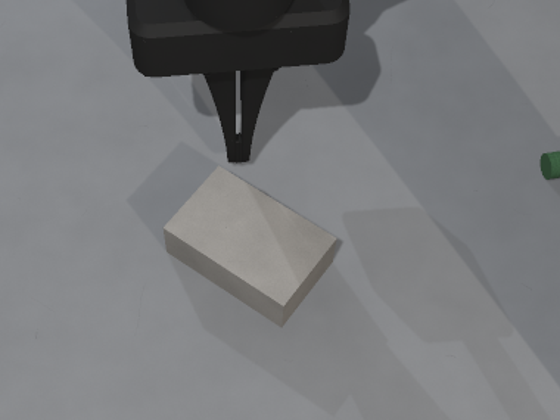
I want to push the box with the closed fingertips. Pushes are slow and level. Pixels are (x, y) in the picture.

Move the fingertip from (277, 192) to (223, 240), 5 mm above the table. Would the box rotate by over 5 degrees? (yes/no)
yes
